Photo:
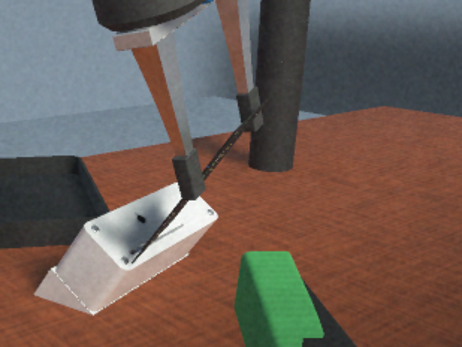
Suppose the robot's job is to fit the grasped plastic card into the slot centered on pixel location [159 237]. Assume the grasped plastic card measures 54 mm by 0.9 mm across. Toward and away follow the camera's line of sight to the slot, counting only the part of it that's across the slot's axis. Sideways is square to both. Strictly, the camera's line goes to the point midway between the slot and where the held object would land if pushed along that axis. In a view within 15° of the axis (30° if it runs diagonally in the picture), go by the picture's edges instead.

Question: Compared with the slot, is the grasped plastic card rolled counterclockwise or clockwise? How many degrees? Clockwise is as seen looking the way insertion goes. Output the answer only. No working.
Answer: 11 deg counterclockwise
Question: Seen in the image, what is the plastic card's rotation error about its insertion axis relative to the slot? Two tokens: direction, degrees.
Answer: anticlockwise 11
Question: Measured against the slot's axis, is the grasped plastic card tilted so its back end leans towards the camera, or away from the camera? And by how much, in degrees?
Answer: 0 deg
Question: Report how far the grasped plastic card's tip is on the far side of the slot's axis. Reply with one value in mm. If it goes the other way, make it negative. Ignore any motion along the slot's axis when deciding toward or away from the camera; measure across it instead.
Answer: -13
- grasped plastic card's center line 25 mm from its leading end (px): x=179, y=207
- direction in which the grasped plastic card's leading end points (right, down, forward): [-0.45, 0.62, 0.64]
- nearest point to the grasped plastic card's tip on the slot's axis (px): x=163, y=231
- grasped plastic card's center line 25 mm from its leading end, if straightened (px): x=179, y=207
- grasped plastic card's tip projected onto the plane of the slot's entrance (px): x=148, y=246
